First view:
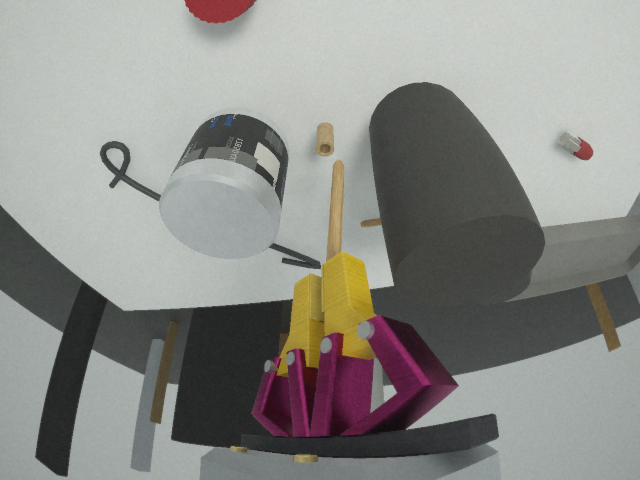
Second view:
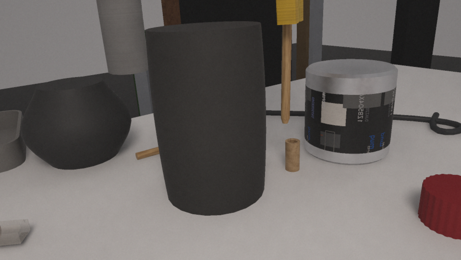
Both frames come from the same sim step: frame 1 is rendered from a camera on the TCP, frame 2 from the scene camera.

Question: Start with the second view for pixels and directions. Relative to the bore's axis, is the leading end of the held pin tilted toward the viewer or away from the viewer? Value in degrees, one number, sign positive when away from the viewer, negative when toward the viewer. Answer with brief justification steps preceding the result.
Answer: If it were straight, the held pin would be seen about 71° from end-on
It's seen about 76° from end-on
Its rear end leans 76 - 71 = 5° away from the viewer, so its leading end points toward the viewer
Answer: -5

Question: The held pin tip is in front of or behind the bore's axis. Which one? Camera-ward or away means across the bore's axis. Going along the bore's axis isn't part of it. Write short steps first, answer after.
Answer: The second view: leading end at (285, 123), bore at (292, 140)
The first view: leading end at (338, 162), bore at (325, 149)
Let g be the gap along the axis, d the offset away from the second view's camera, and s the offset to the right in the second view
s ≈ -4.8 mm
In the second view it looks 11.3 mm out along the axis: 0.93 g + 0.38 d = 11.3
In the first view it looks 6.2 mm out along the axis: 0.57 g + 0.72 d - 0.38 s = 6.2
Solving: g = 14.3 mm, d = -5.2 mm
Answer: In front

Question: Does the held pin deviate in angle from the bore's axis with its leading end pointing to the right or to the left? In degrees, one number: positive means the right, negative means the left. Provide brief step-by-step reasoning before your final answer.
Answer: Leading end at (285, 123)
50 mm back along its center line: (286, 41)
If it were straight, that would be at (285, 42)
The difference has a component of 1.6 px to the right
At about 1.71 px/mm, that's 1.6 / 1.71 = 0.9 mm
Its rear end leans asin(0.9 / 50) = 1° that way, so its leading end points to the left
Answer: -1
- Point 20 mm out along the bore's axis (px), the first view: (324, 173)
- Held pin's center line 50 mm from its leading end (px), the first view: (334, 249)
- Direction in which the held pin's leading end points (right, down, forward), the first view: [0.06, -0.81, 0.59]
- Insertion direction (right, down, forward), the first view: [0.00, -0.77, 0.64]
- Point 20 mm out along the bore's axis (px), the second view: (292, 112)
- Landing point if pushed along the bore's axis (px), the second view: (285, 143)
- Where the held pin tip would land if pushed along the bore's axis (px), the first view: (337, 145)
